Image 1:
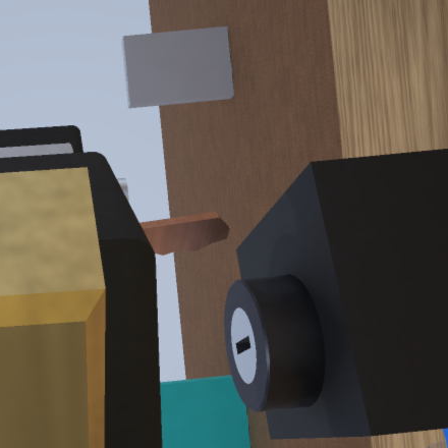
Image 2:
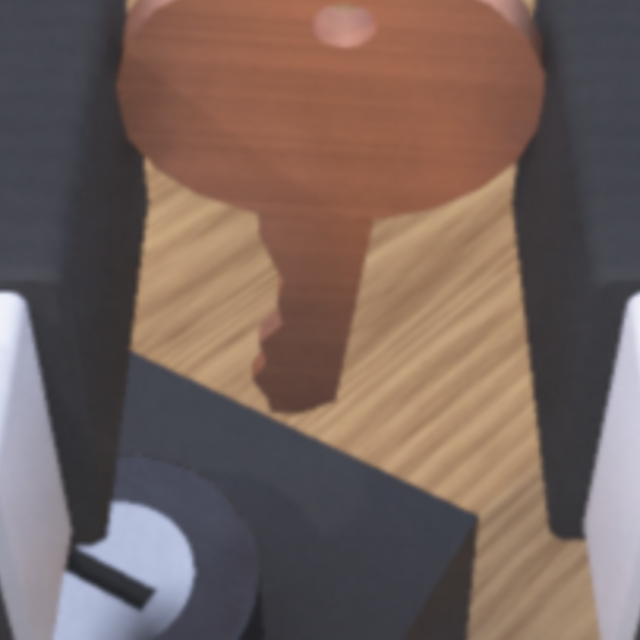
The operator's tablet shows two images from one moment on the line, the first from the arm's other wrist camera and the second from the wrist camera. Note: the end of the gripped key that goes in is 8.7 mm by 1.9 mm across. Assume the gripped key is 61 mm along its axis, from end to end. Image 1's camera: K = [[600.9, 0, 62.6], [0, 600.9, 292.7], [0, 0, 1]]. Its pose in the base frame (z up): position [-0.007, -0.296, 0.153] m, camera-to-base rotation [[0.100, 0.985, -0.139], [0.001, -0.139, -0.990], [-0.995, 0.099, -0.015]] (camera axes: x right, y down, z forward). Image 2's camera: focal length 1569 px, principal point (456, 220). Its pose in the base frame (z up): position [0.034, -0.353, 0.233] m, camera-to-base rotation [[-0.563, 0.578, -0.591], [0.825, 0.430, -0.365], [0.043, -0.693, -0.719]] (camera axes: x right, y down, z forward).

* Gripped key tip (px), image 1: (226, 230)
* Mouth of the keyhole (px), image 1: (243, 345)
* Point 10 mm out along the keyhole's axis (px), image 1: (191, 350)
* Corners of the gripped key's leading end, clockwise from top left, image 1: (225, 222), (230, 228), (227, 238), (222, 232)
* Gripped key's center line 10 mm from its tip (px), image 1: (179, 237)
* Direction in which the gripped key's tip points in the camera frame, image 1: [0.96, -0.16, 0.23]
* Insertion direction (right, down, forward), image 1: [0.99, -0.10, 0.02]
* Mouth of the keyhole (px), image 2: (104, 577)
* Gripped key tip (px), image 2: (285, 404)
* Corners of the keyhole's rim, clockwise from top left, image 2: (68, 543), (157, 590), (140, 612), (51, 564)
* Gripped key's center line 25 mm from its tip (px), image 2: (306, 264)
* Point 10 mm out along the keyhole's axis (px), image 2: (89, 509)
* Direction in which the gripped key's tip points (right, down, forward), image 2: [-0.16, 0.53, 0.83]
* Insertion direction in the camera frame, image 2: [-0.04, 0.69, 0.72]
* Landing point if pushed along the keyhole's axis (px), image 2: (285, 407)
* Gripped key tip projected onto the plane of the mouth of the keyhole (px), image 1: (228, 230)

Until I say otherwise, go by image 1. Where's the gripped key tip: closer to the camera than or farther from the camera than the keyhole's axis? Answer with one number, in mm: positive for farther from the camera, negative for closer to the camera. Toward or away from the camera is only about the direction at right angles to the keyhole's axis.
1.6

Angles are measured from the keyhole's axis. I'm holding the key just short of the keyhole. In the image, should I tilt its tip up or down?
Down

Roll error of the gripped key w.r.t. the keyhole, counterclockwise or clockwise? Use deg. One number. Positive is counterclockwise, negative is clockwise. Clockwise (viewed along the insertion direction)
31

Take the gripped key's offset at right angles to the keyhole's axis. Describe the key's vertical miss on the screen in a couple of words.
Too far up

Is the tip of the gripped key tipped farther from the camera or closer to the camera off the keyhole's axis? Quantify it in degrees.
12° farther

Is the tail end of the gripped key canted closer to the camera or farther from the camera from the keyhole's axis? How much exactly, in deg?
12° closer
